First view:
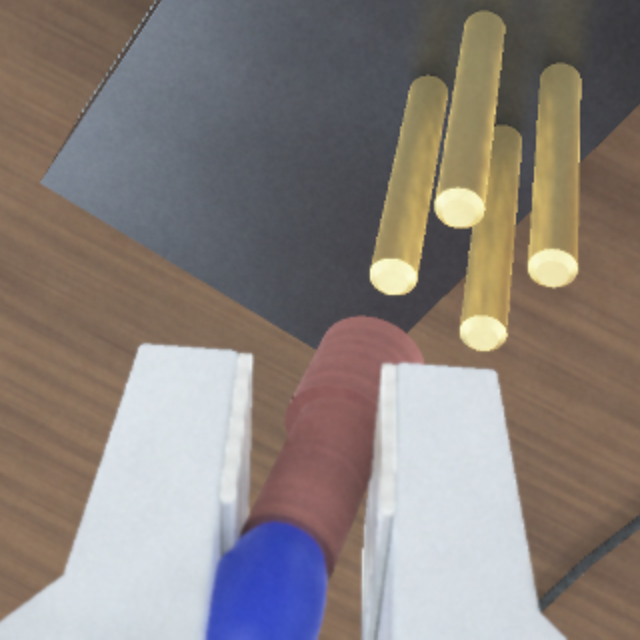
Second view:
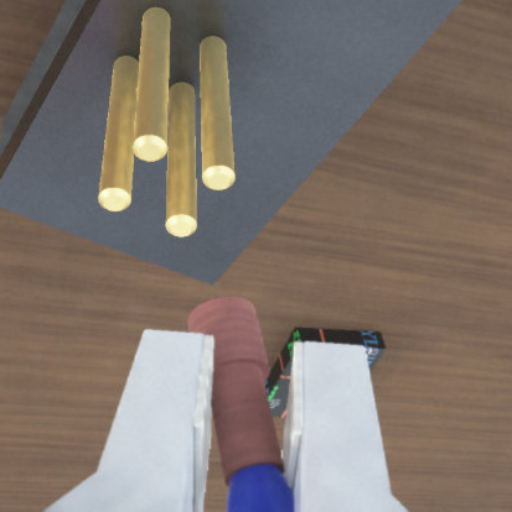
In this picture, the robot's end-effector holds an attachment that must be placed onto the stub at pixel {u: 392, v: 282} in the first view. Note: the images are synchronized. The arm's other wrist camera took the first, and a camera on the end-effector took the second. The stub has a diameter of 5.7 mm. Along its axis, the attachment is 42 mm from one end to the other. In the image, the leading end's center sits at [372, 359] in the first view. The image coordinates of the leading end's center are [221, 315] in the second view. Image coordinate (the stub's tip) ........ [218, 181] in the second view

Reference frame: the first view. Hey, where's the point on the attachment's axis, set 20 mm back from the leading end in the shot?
[311, 495]

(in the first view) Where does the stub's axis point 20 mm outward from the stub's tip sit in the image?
[368, 403]

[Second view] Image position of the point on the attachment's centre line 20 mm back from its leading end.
[245, 429]

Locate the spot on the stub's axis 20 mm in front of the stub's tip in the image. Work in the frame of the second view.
[222, 267]

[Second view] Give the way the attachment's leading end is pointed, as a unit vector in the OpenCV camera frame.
[-0.20, -0.73, 0.65]

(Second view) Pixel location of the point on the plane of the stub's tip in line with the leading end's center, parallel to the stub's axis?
[217, 217]

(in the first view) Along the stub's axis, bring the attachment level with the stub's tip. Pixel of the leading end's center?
[399, 224]

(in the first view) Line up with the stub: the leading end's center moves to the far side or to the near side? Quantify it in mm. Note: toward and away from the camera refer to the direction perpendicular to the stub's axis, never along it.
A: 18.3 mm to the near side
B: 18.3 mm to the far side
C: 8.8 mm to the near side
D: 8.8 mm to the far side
D

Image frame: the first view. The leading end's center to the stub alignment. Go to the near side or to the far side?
far side

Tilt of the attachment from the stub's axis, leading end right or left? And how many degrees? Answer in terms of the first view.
8.5° right

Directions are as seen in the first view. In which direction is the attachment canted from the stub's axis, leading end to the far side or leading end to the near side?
far side

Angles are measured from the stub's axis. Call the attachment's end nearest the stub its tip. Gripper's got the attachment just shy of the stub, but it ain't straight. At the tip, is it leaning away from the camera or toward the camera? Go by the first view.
Away
